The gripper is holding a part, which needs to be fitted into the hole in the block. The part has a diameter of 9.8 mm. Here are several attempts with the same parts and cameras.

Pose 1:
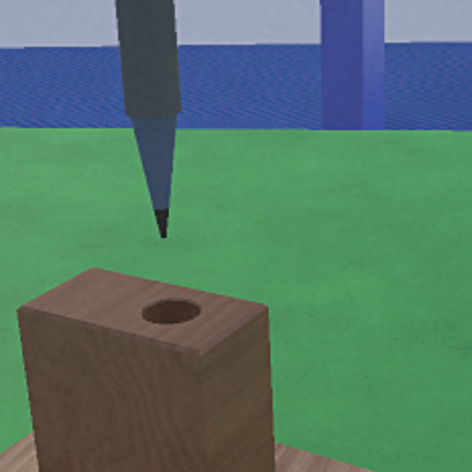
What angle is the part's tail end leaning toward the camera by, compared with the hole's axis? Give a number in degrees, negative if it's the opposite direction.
0
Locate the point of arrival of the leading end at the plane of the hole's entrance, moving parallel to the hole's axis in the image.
(169, 311)
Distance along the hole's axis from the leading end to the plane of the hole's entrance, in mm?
14.7 mm

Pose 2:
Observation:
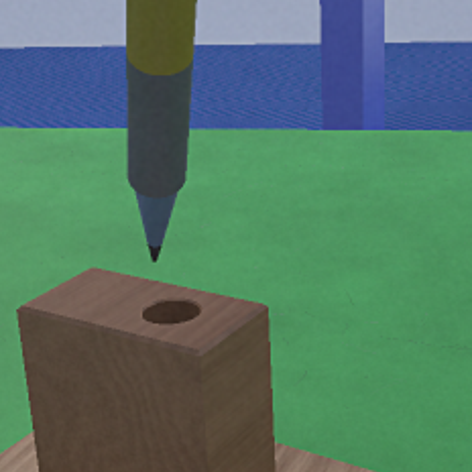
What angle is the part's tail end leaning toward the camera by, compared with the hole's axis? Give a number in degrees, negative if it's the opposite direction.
31
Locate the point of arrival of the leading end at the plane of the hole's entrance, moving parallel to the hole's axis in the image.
(158, 308)
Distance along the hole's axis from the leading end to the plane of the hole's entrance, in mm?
9.9 mm
